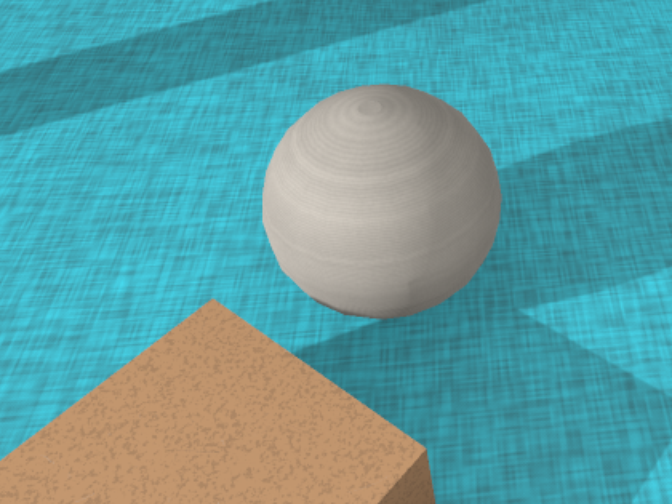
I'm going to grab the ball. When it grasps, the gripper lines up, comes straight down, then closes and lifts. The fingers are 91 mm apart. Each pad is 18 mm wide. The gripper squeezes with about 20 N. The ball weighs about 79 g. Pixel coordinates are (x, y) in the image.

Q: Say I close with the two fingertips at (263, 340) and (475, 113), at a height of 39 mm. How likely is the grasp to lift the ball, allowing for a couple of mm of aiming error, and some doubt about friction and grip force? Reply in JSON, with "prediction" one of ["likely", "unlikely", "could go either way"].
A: {"prediction": "likely"}
